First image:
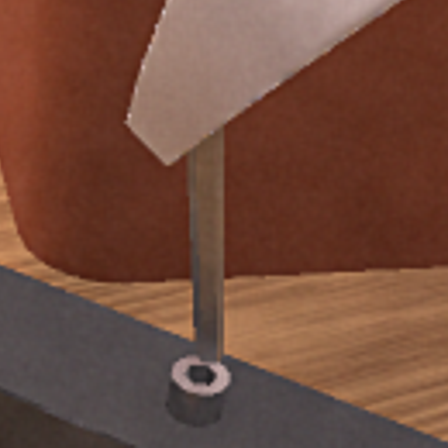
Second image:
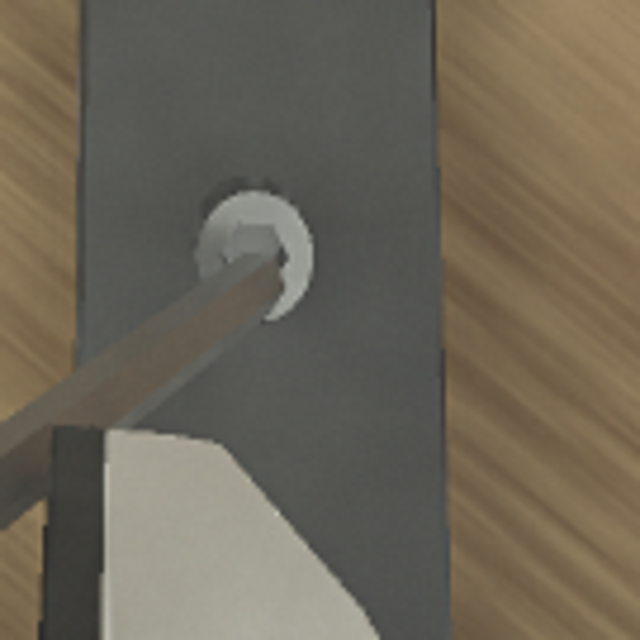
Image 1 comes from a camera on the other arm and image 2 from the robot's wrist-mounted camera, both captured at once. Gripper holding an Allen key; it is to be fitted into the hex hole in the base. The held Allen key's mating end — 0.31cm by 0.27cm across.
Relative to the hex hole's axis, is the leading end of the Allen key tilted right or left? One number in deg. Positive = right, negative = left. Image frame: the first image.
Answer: +7
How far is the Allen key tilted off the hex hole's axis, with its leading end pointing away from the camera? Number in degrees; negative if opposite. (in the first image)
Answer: +19
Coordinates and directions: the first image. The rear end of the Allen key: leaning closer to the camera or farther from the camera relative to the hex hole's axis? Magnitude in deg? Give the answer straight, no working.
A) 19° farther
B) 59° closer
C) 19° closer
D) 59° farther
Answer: C
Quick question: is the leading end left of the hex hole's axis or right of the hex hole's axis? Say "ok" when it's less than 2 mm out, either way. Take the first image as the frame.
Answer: ok
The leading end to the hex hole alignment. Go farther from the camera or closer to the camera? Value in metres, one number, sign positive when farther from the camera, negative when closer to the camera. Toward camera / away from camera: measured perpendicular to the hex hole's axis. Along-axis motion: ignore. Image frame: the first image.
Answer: +0.0002
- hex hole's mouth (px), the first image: (200, 375)
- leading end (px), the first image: (209, 353)
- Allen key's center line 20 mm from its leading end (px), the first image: (206, 234)
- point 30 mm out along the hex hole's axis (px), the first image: (248, 127)
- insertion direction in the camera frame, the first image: [-0.06, 0.76, 0.65]
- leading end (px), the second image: (259, 281)
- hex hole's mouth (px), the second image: (255, 256)
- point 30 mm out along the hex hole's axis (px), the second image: (312, 414)
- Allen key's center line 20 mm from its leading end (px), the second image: (144, 368)
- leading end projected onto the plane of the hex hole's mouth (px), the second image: (254, 267)
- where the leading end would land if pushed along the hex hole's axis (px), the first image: (204, 377)
